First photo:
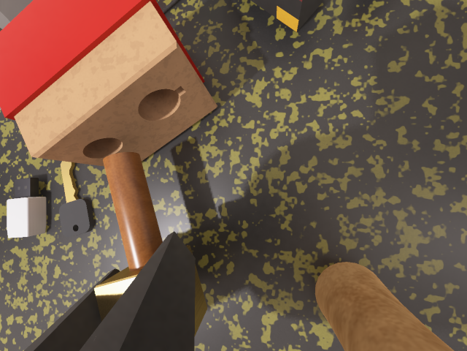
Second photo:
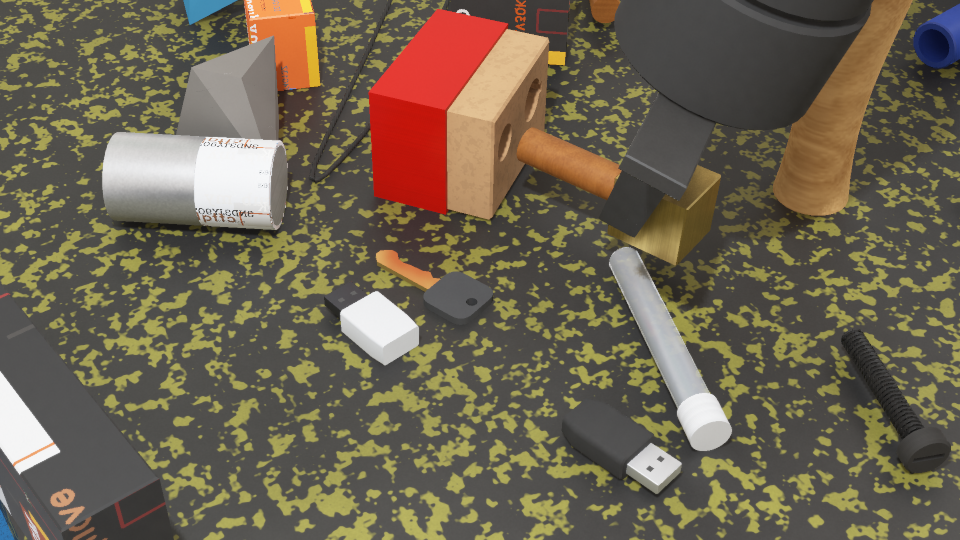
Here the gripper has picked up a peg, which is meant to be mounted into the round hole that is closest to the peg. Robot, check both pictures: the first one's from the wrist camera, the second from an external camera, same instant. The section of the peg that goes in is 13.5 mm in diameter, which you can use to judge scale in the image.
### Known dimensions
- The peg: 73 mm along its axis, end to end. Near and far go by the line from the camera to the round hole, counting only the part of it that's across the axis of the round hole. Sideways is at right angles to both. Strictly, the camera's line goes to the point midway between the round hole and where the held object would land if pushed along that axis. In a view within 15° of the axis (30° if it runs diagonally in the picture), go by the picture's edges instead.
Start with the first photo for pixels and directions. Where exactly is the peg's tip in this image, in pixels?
x=122, y=157
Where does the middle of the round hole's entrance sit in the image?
x=104, y=148
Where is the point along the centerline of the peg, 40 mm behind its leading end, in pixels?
x=146, y=252
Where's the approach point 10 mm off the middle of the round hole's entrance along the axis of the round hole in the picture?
x=114, y=168
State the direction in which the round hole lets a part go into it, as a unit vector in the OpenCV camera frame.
[-0.52, -0.84, 0.15]
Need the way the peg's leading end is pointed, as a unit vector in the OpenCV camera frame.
[-0.30, -0.95, 0.10]
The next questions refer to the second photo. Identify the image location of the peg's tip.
x=527, y=144
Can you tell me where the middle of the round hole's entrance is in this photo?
x=504, y=142
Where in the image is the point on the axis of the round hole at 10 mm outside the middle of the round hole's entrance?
x=530, y=148
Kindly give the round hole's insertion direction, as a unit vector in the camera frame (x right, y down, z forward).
[-0.93, -0.25, 0.26]
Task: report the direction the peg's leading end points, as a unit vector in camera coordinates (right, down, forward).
[-0.81, -0.41, 0.42]
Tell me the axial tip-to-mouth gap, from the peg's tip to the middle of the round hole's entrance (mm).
7.2 mm
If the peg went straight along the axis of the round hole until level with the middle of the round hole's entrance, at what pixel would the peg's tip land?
x=508, y=140
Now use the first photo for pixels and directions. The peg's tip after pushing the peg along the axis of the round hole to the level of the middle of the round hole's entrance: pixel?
x=114, y=143
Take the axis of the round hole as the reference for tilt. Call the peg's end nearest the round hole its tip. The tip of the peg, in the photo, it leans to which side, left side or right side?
right
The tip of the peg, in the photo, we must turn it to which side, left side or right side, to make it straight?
left
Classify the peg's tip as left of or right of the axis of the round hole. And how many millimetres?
Right, 4.4 mm
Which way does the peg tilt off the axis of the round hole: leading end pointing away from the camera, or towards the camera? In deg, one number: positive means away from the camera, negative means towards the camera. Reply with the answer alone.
-9
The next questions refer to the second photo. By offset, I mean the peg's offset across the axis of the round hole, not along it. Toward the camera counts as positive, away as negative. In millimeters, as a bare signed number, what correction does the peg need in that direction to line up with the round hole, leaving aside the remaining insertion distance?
4.4
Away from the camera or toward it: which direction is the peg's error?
Away from the camera.
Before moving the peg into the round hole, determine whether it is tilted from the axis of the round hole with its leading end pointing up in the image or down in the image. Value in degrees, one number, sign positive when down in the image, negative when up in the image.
-10
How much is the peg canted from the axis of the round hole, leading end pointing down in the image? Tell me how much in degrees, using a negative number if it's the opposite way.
-10
